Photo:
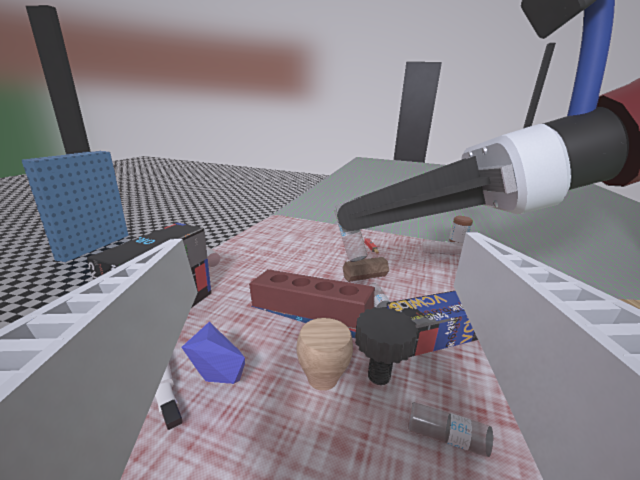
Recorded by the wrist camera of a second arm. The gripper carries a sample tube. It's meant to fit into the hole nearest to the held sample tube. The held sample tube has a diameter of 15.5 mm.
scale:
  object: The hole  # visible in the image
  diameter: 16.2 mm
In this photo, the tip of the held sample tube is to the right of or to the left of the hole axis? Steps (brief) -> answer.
Leading end at (358, 258), hole at (348, 290)
Gap along the axis ≈ 27.8 mm
Pushed straight in, it lands at (358, 290)
Its miss has a component of 9.3 px right
Scale that way ≈ 1.23 px/mm
Offset = 9.3 / 1.23 = 7.6 mm
Answer: right
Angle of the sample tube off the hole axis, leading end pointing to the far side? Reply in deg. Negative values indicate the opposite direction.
-11
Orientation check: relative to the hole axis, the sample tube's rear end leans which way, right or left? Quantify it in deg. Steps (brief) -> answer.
Leading end at (358, 258)
20 mm back along its center line: (351, 234)
If it were straight, that would be at (358, 234)
The difference has a component of 7.0 px left
At about 1.31 px/mm, that's 7.0 / 1.31 = 5.3 mm
Its rear end leans asin(5.3 / 20) = 15° that way, so its leading end points right
Answer: 15° left
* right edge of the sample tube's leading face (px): (366, 256)
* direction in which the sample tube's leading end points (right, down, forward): [0.29, 0.94, 0.16]
